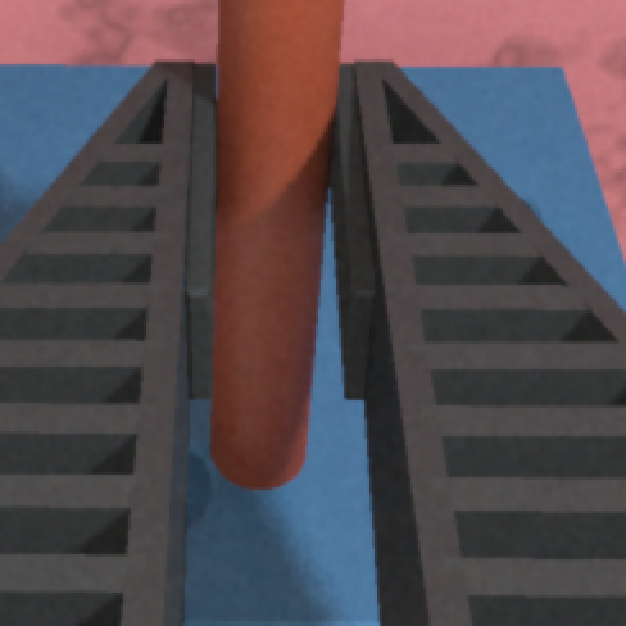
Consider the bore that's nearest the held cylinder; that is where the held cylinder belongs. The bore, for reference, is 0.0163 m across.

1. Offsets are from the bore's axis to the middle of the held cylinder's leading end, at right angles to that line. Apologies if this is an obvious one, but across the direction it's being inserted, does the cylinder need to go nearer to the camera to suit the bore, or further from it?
nearer
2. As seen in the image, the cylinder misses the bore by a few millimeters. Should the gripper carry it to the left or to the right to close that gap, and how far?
To the left, 14.7 mm
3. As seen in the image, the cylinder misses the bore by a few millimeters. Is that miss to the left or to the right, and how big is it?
To the right, 14.7 mm
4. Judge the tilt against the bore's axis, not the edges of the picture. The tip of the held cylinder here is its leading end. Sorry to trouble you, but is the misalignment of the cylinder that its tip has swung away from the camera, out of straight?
Yes
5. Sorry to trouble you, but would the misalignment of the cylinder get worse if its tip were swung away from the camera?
Yes
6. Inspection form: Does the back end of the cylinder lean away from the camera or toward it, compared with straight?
The back end leans 1.5° toward the camera.
